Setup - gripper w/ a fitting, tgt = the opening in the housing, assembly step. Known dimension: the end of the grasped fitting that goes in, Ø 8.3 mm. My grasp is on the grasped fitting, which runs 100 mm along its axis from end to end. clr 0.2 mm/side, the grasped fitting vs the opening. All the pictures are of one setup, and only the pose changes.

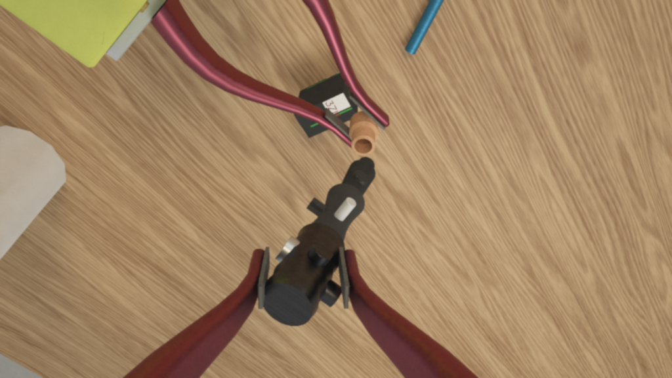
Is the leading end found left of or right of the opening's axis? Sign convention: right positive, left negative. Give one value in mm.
2
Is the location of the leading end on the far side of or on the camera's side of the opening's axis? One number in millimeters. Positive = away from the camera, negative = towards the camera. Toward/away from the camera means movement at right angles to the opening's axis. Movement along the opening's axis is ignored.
2

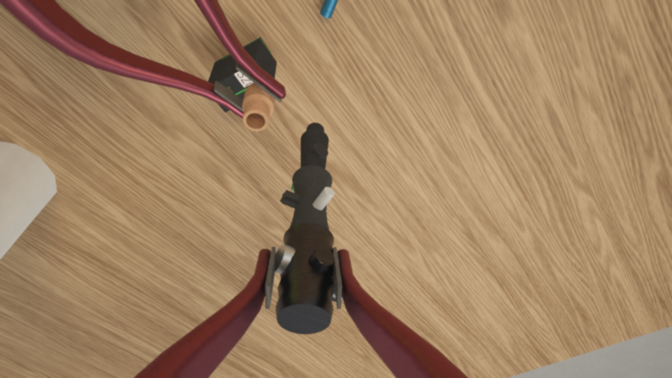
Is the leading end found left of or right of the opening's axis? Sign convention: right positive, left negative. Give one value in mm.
28

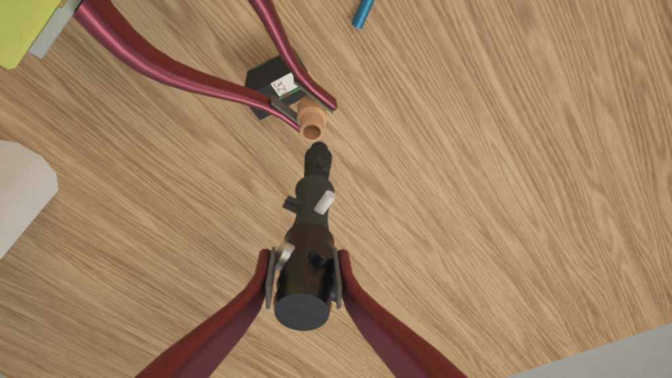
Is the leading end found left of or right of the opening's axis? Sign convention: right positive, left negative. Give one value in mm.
4
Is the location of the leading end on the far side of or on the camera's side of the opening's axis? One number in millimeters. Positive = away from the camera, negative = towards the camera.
2
